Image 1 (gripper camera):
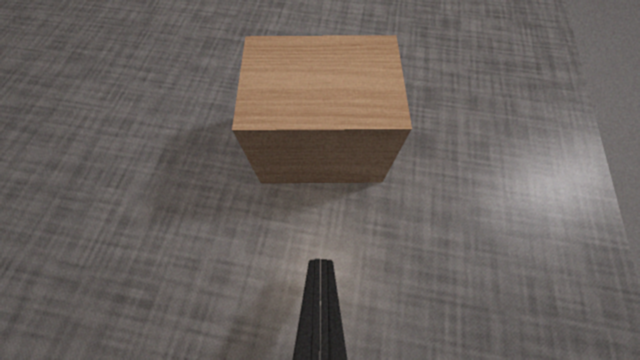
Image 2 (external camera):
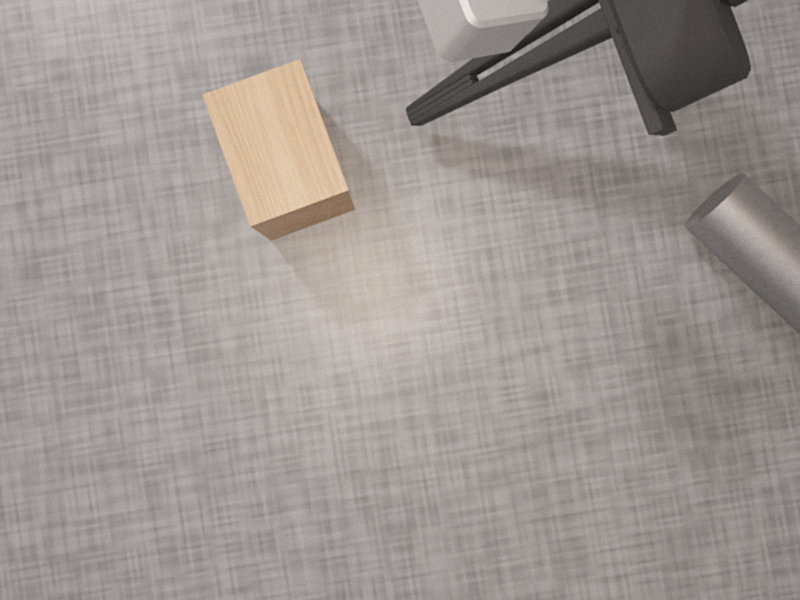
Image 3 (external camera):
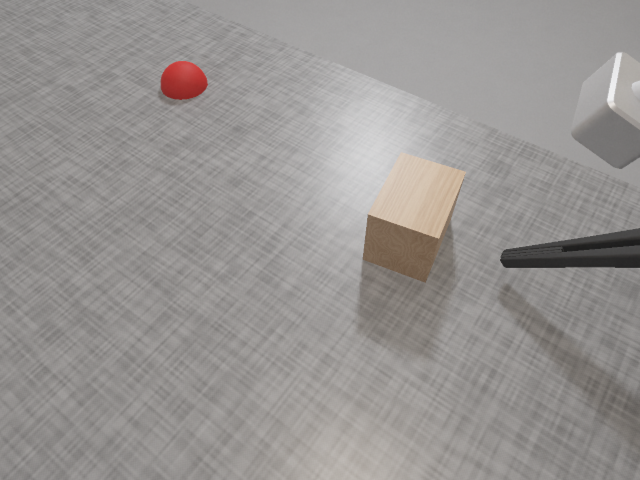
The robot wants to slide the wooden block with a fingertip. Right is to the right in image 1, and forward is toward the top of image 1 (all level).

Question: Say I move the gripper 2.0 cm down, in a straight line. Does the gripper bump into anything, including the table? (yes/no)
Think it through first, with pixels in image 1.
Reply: Path of the gripper's tip: (320, 265) to (320, 269)
Height above the table: 1.4 cm to -0.6 cm
After 1.1 cm, a finger hits the table at (321, 275).
Answer: yes

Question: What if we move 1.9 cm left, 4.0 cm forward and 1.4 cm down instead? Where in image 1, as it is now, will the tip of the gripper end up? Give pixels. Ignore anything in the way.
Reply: (283, 187)

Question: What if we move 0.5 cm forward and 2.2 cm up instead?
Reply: (320, 244)

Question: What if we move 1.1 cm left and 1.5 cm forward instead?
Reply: (295, 228)

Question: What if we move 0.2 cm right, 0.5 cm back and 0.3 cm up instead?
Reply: (326, 279)

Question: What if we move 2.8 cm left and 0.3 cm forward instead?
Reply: (253, 258)

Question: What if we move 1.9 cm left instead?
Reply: (275, 265)
